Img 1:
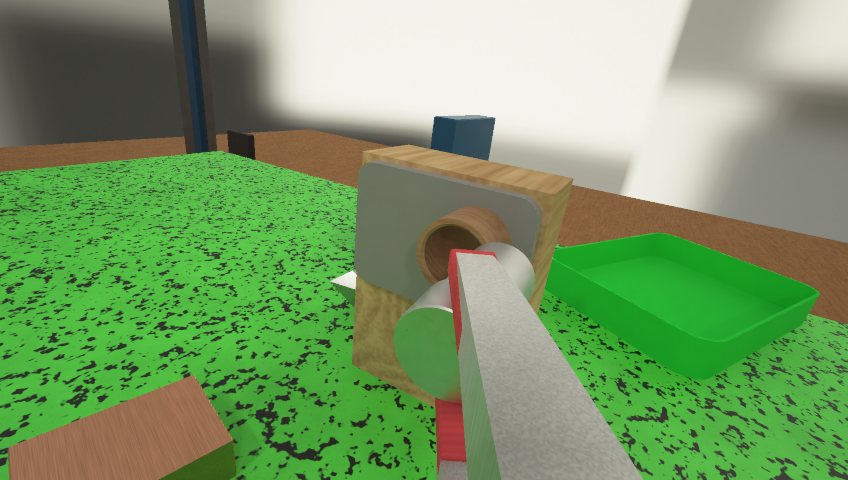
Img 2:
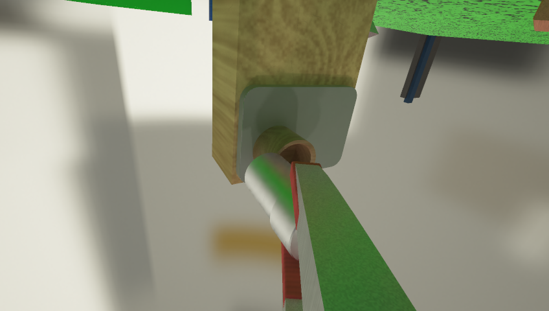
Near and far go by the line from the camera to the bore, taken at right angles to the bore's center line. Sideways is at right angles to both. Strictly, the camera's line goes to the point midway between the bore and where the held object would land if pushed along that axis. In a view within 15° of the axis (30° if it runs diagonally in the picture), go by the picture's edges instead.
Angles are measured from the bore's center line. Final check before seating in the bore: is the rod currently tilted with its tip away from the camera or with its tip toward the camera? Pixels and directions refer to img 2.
It is tilted with its tip 4° away from the camera.

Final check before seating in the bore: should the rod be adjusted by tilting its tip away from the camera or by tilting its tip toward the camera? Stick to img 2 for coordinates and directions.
It should be adjusted by tilting its tip 4° toward the camera.

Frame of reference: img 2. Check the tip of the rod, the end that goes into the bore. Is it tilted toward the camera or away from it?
Away from it

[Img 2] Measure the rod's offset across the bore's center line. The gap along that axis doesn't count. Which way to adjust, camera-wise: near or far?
Far.

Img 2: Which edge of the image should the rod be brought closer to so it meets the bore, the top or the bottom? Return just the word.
top

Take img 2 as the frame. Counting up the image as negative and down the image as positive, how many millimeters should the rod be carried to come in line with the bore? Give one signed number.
-15.6 mm

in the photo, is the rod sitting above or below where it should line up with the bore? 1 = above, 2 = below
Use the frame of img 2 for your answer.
2
